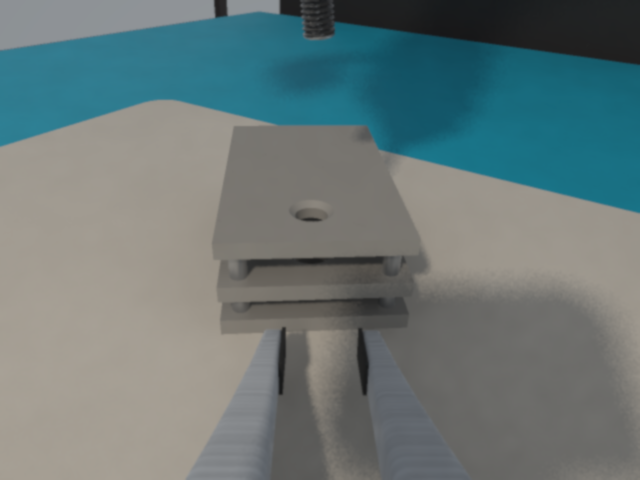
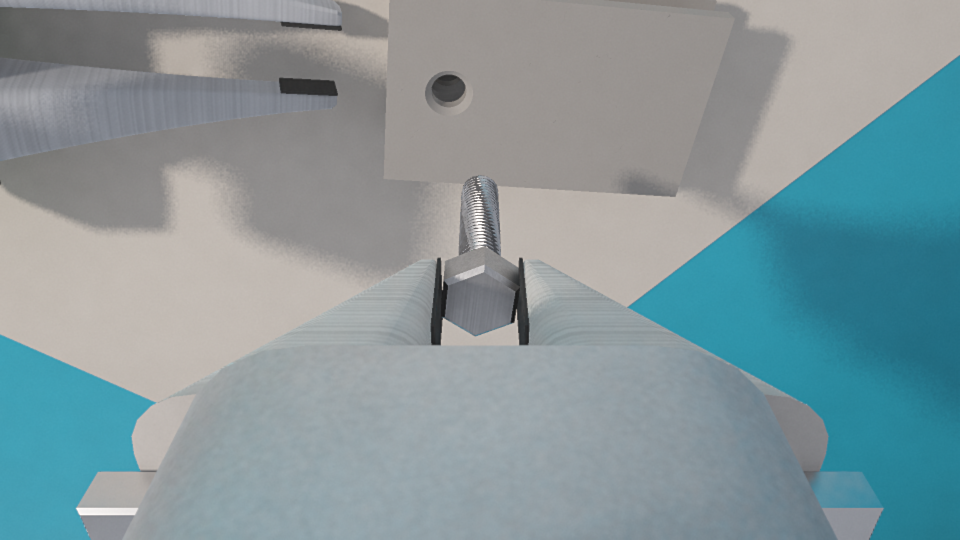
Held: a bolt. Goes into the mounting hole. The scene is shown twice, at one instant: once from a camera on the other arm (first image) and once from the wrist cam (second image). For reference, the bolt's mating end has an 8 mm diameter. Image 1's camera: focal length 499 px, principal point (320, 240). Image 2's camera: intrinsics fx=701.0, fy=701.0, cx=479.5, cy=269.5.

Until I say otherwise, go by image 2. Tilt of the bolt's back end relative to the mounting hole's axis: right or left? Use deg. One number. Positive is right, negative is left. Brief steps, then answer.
Tip at (479, 191)
30 mm back along its center line: (479, 263)
If it were straight, that would be at (490, 279)
The difference has a component of 9.4 px left
At about 5.55 px/mm, that's 9.4 / 5.55 = 1.7 mm
Its back end leans asin(1.7 / 30) = 3° that way, so its tip points right
Answer: -3

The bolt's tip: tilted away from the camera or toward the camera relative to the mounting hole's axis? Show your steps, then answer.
If it were straight, the bolt would be seen about 32° from end-on
It's seen about 25° from end-on
Its back end leans 32 - 25 = 7° toward the camera, so its tip points away from the camera
Answer: Away

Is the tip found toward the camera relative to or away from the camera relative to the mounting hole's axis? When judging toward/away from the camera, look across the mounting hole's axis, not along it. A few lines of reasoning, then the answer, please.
Image 2: tip at (479, 191), mounting hole at (449, 93)
Image 1: tip at (319, 35), mounting hole at (311, 210)
Let g be the gap along the axis, d the offset away from image 2's camera, and s the offset to the right in image 2
s ≈ 5.0 mm
In image 2 it looks 20.7 mm out along the axis: 0.41 g + 0.91 d - 0.03 s = 20.7
In image 1 it looks 42.2 mm out along the axis: 0.88 g + 0.13 d + 0.46 s = 42.2
Solving: g = 44.9 mm, d = 2.7 mm
Answer: Away
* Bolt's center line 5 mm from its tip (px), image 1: (317, 13)
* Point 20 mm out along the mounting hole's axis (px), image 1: (313, 142)
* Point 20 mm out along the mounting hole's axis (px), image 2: (451, 129)
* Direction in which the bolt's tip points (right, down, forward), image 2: [0.00, -0.53, 0.85]
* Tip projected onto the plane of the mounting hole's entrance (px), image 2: (468, 100)
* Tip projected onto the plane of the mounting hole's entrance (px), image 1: (315, 201)

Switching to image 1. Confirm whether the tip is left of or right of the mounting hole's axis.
Right

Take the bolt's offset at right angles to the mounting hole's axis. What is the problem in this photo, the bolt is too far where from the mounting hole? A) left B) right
B
